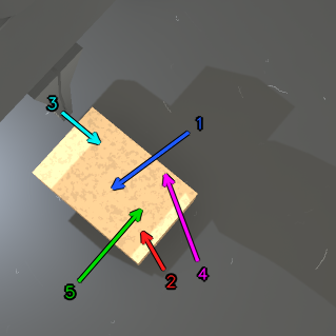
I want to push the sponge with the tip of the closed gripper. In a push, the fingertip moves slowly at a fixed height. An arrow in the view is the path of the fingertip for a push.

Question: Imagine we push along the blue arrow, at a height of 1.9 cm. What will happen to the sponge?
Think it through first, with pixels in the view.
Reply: The push goes from [187, 133] to [113, 187].
In the view, it goes mostly left.
The center of mass is at [115, 187].
The push's line passes through the center of mass.
Pushing left, through the center of mass, slides it with almost no turn.
Answer: It slides along with almost no turn.
